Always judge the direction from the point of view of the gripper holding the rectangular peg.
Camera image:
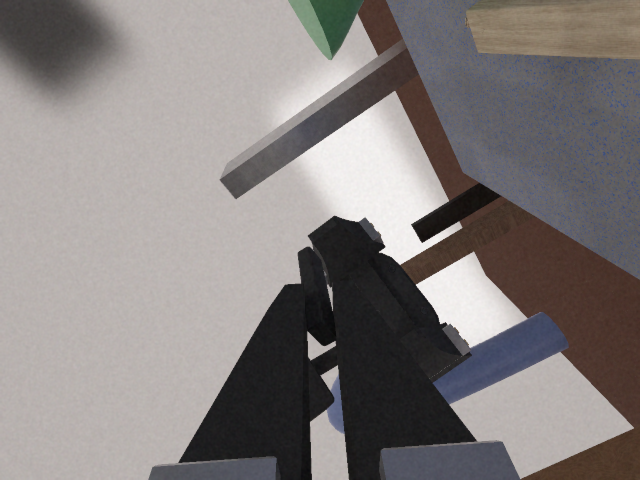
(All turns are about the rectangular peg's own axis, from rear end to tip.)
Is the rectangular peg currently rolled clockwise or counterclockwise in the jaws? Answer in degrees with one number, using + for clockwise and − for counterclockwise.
-29

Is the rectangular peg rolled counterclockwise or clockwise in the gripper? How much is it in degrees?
29° counterclockwise
